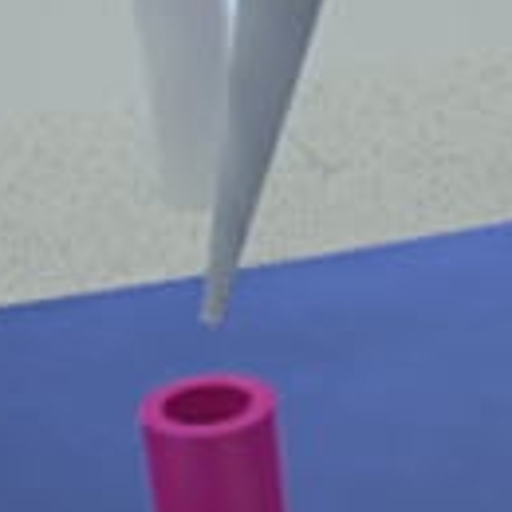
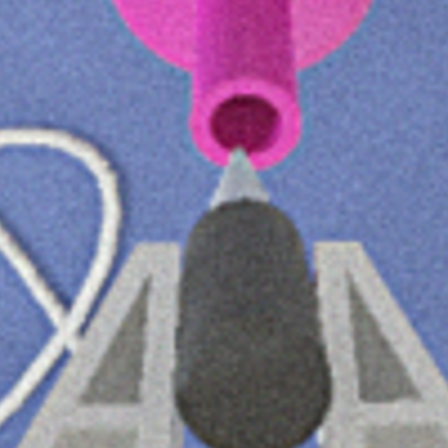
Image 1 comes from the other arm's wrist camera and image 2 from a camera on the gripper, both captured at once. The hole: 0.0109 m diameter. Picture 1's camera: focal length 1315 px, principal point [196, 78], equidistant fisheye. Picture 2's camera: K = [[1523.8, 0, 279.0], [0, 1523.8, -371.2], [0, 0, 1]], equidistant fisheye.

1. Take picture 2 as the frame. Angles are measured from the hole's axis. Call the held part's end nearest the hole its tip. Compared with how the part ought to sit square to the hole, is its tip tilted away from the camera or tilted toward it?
Away from the camera
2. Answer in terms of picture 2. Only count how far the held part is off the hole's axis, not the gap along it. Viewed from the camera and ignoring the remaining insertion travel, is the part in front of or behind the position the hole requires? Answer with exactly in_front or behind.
in_front
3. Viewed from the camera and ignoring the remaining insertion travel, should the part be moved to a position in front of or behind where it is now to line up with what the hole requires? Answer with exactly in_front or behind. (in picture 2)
behind
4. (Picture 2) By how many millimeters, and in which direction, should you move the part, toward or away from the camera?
1.2 mm away from the camera
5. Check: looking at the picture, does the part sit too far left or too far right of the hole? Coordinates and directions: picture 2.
Too far left
